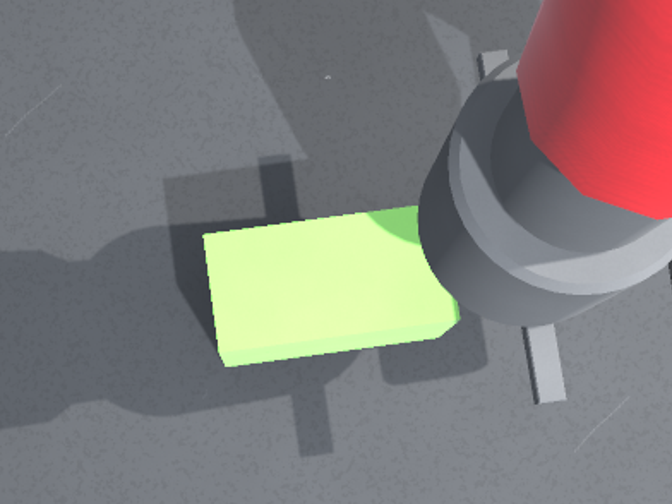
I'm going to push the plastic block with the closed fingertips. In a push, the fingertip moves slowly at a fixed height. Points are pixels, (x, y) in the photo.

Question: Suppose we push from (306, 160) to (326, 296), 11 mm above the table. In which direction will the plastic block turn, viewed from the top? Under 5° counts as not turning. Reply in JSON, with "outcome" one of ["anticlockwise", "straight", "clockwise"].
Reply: {"outcome": "straight"}
